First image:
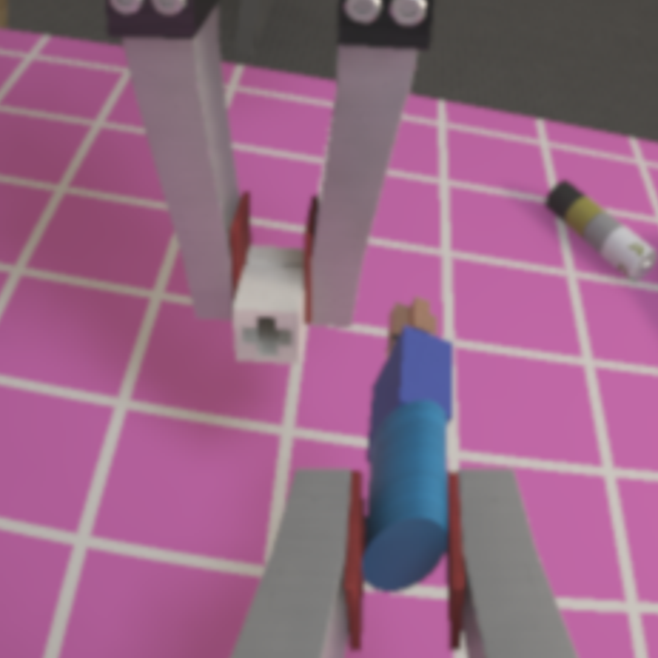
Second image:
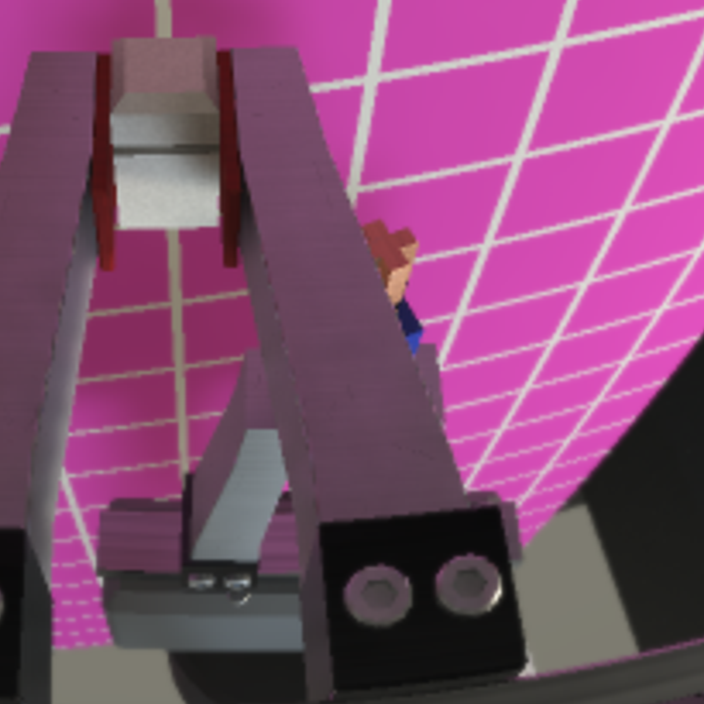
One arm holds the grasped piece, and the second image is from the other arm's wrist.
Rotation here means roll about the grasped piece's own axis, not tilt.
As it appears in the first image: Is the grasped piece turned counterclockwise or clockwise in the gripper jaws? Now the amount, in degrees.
Clockwise, 23°
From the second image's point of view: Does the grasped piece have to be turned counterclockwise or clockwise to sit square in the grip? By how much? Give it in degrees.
Clockwise, 23°
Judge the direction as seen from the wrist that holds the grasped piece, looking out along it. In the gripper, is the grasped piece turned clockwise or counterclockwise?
Clockwise
